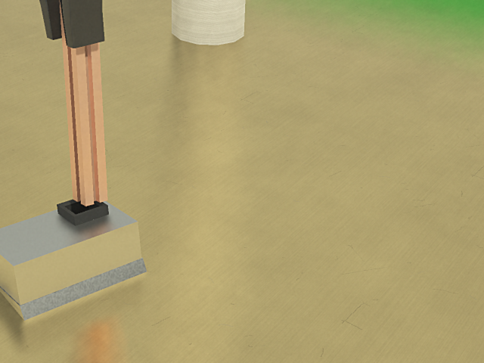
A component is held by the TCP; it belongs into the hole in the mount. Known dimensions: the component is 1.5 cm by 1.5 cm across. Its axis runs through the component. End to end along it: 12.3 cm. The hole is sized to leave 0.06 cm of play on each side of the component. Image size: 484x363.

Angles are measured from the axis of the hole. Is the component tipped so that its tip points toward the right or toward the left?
Its tip points toward the left.

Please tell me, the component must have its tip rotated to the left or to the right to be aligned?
To the right.

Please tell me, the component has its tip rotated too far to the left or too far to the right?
Too far to the left.

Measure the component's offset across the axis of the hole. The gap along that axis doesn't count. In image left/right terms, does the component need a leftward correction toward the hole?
Yes

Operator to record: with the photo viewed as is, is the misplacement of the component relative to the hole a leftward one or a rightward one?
Rightward

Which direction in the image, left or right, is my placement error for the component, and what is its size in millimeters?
Right, 5.1 mm

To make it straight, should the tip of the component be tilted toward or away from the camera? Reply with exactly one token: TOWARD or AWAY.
AWAY
